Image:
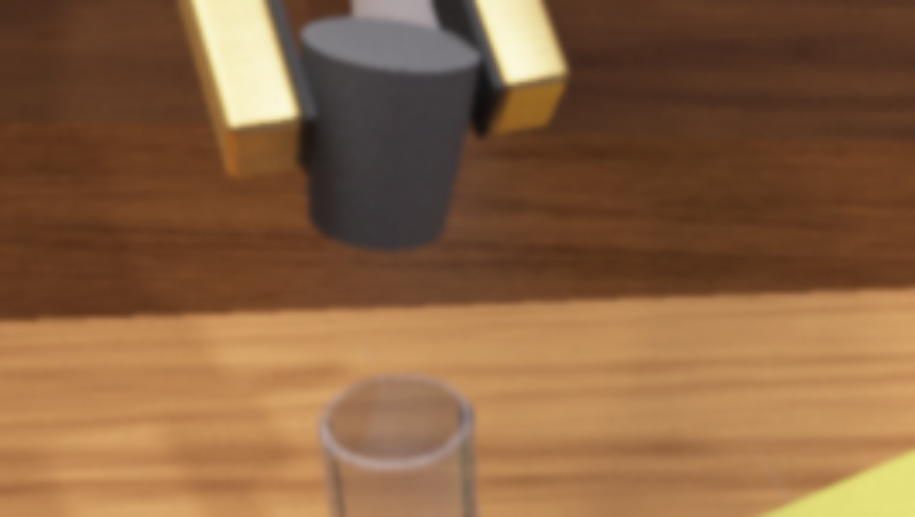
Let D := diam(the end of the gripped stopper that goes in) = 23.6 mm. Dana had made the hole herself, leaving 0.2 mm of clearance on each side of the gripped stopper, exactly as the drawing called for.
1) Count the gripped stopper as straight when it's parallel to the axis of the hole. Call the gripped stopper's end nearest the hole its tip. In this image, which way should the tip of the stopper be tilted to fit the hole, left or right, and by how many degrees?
Right, 9 degrees
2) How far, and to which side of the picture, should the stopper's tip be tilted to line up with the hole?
9° to the right
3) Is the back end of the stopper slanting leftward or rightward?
It slants rightward.
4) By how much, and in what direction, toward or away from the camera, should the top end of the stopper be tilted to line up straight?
3° toward the camera
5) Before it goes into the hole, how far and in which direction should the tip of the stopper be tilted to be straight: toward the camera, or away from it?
3° away from the camera
